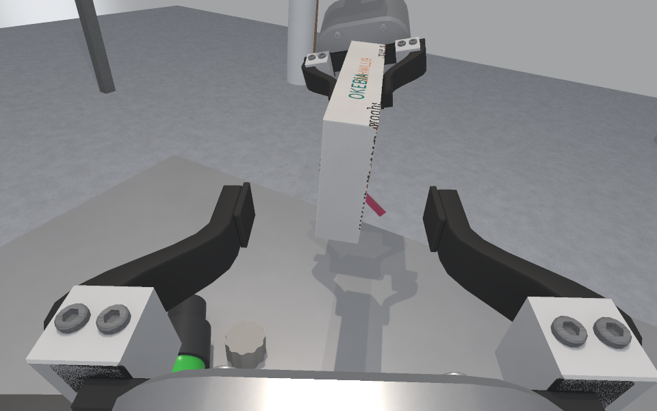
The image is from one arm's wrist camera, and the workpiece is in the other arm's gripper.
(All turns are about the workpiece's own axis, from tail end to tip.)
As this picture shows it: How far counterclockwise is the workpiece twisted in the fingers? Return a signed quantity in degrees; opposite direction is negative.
-15

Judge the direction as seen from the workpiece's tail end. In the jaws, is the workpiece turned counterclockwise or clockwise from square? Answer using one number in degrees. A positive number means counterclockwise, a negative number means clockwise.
+15
